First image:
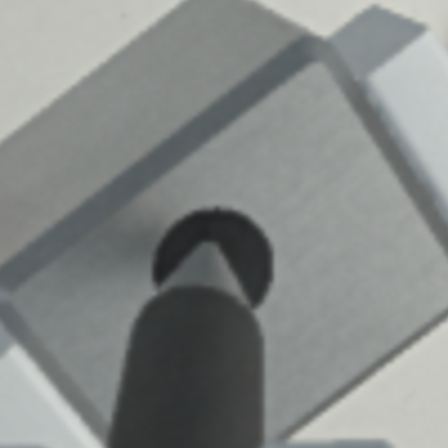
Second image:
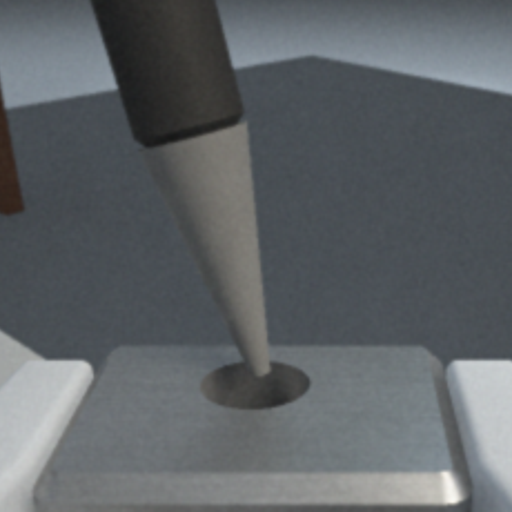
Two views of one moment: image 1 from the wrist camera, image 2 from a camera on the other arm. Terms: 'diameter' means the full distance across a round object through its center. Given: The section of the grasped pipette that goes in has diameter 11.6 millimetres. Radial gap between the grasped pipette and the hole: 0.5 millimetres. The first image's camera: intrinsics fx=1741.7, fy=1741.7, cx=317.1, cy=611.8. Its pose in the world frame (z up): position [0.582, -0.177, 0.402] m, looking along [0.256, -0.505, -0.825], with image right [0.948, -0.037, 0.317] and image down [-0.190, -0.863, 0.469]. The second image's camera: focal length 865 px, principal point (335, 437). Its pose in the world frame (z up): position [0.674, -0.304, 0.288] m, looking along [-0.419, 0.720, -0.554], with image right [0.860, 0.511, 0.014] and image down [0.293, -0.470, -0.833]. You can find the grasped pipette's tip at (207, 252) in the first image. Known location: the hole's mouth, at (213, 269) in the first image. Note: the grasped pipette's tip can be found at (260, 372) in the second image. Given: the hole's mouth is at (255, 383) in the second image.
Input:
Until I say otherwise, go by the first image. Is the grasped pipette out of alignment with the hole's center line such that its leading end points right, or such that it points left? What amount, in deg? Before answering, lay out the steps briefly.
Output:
Leading end at (207, 252)
30 mm back along its center line: (195, 361)
If it were straight, that would be at (284, 343)
The difference has a component of 87.2 px left
At about 11.58 px/mm, that's 87.2 / 11.58 = 7.5 mm
Its rear end leans asin(7.5 / 30) = 14° that way, so its leading end points right
=> right, 14°
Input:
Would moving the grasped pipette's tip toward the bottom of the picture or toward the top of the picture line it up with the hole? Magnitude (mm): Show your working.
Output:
Leading end at (207, 252), hole at (213, 269)
Gap along the axis ≈ 0.4 mm
Pushed straight in, it lands at (206, 251)
Its miss has a component of 18.4 px toward the top of the picture
Scale that way ≈ 9.86 px/mm
Offset = 18.4 / 9.86 = 1.9 mm
=> down, 1.9 mm
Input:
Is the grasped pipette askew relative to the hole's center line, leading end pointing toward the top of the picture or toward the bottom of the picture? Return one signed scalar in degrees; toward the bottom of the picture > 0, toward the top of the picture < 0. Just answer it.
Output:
-2
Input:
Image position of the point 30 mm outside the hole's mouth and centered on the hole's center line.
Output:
(291, 362)
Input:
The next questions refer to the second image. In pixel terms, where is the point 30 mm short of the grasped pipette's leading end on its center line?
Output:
(182, 101)
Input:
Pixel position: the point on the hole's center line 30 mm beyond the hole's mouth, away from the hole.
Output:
(240, 103)
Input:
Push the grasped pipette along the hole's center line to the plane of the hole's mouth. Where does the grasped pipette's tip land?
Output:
(260, 376)
